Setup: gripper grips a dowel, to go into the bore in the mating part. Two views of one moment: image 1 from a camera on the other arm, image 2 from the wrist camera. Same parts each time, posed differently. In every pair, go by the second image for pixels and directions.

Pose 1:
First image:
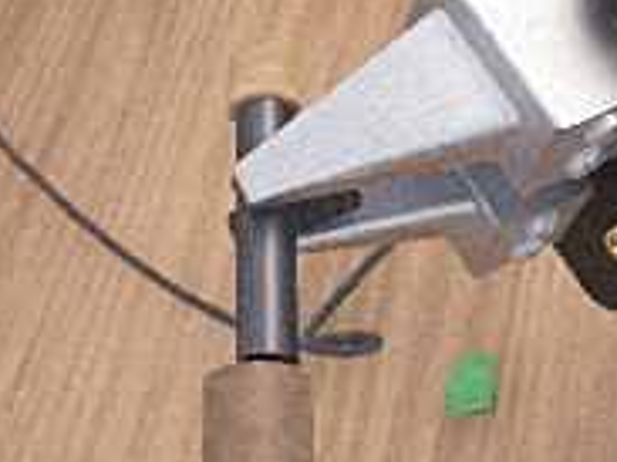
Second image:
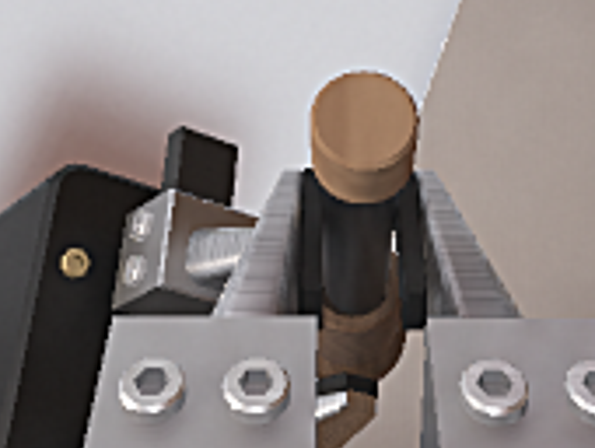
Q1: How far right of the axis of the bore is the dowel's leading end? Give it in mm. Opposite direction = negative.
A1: 1
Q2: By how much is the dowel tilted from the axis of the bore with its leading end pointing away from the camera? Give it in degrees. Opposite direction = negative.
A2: 0
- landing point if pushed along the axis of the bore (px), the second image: (355, 288)

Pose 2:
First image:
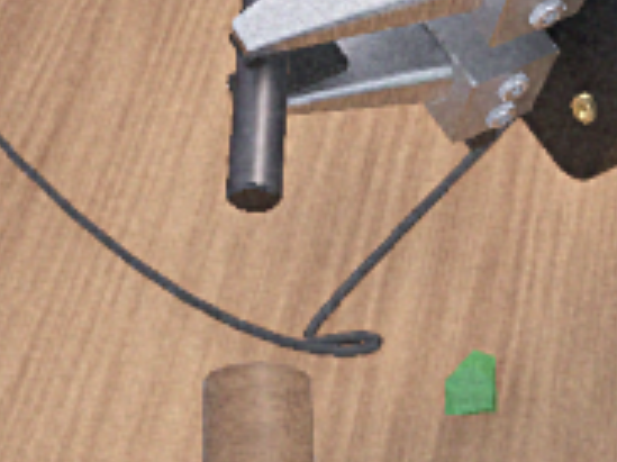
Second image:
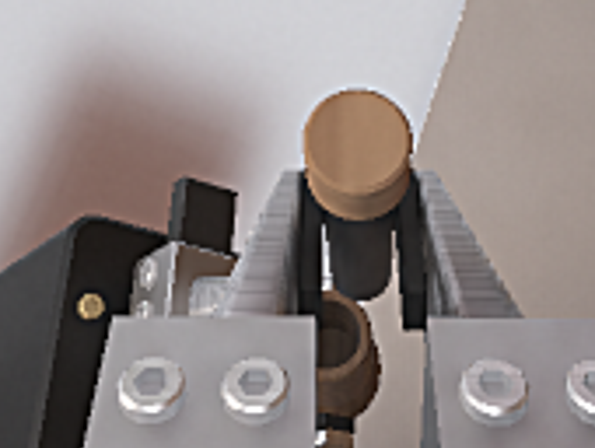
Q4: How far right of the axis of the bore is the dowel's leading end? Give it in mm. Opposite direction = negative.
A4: 5
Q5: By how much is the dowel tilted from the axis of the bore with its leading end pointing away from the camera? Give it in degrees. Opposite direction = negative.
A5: 4
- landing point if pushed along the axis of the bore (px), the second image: (361, 334)
